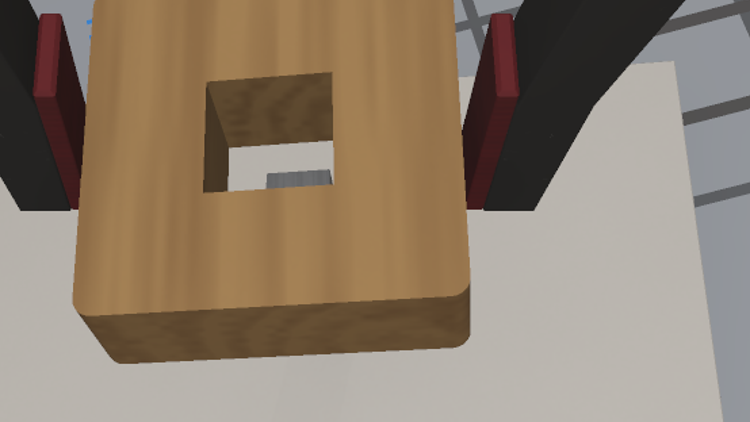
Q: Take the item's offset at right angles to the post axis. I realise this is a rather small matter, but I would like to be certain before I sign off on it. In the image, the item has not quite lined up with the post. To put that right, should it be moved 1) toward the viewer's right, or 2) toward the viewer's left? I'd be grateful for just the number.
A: 1

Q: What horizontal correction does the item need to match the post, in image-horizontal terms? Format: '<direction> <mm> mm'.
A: right 1.3 mm

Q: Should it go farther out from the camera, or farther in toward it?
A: Farther in toward the camera, 0.9 mm.
